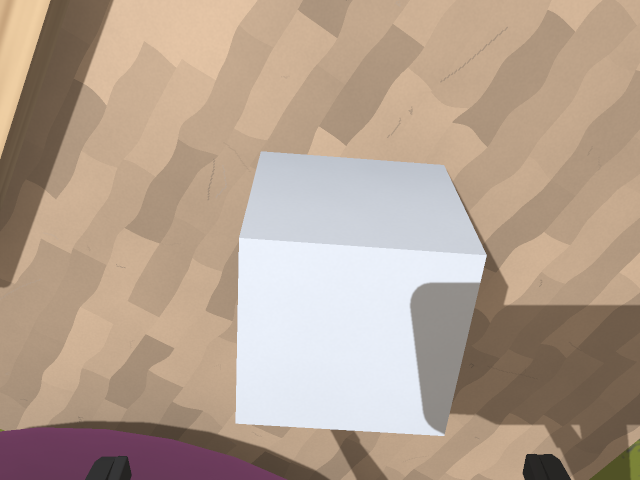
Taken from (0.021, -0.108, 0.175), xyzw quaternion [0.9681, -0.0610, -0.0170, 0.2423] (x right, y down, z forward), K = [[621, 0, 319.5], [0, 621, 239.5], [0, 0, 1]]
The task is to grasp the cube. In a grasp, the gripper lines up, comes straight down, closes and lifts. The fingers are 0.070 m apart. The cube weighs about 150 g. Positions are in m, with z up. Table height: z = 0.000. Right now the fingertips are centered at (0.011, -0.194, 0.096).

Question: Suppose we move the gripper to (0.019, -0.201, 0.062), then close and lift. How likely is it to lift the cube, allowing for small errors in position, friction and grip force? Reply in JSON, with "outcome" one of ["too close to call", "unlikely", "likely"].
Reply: {"outcome": "unlikely"}
